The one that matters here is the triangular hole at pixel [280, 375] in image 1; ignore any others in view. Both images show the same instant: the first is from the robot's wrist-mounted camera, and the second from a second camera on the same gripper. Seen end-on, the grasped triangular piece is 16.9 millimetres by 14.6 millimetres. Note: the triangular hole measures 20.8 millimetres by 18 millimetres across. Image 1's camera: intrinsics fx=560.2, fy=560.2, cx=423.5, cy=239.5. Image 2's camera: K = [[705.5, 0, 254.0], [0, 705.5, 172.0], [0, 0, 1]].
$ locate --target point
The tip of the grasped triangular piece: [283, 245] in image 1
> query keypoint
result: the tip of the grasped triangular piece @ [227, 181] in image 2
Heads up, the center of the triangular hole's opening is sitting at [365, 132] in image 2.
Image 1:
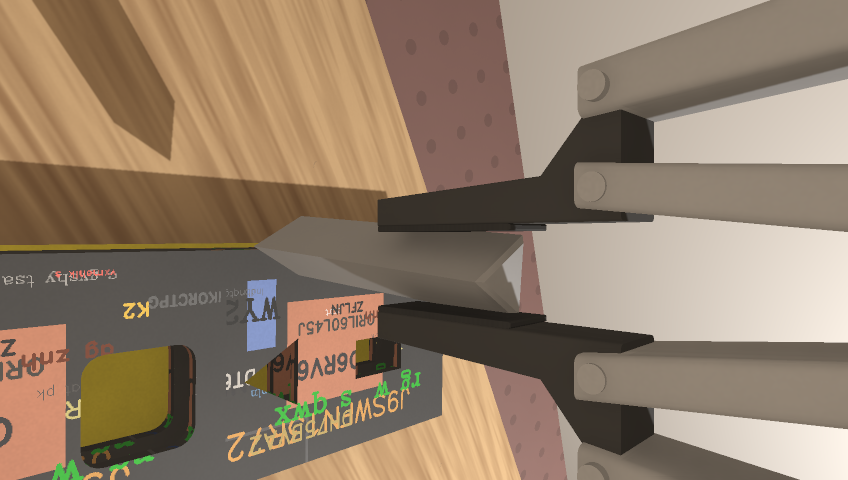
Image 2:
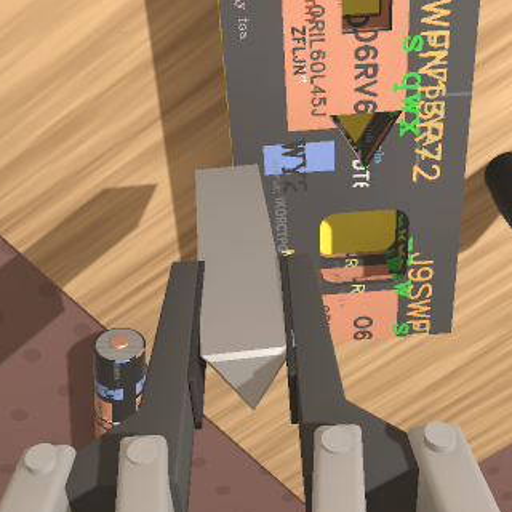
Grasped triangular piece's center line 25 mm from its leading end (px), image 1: [340, 254]
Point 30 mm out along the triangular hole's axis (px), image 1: [343, 396]
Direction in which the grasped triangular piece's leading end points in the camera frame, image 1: [-0.74, -0.08, 0.67]
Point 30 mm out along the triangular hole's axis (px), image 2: [386, 183]
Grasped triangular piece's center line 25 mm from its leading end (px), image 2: [233, 228]
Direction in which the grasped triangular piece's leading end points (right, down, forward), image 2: [-0.09, -0.45, 0.89]
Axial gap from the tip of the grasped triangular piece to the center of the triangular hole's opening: 1.09 cm
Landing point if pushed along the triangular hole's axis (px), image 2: [227, 163]
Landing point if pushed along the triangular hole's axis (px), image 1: [262, 244]
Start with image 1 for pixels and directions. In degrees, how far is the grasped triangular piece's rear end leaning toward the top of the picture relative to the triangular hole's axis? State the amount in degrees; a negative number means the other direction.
-3
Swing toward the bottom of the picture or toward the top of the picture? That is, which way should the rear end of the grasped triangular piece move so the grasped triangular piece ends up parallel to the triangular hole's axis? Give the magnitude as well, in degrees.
3° up
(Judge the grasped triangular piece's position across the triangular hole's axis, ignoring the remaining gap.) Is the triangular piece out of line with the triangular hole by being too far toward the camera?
Yes
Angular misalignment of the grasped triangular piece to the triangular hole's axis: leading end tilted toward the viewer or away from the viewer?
Toward
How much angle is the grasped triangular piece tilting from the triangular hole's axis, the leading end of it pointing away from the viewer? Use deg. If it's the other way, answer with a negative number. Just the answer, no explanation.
-2
